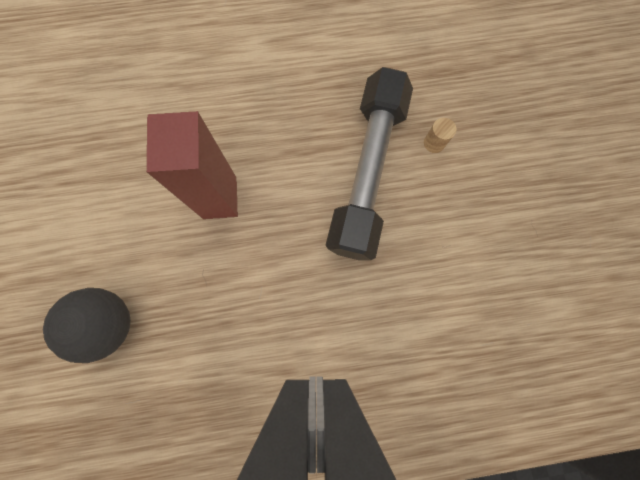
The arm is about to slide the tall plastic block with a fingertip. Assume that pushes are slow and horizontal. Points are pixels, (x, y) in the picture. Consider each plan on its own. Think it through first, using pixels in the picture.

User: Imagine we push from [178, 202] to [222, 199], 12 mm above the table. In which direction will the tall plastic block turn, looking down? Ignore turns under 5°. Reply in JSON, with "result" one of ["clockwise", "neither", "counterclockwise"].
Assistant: Center of mass: [201, 175]
Looking along the push, its line passes 6 mm right of the center of mass.
Pushing on the right turns it counterclockwise.
Answer: {"result": "counterclockwise"}

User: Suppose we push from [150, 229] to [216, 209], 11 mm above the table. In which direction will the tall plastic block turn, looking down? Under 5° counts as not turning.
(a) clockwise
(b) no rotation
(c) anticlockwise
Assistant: Center of mass: [201, 175]
Looking along the push, its line passes 15 mm right of the center of mass.
Pushing on the right turns it counterclockwise.
Answer: c
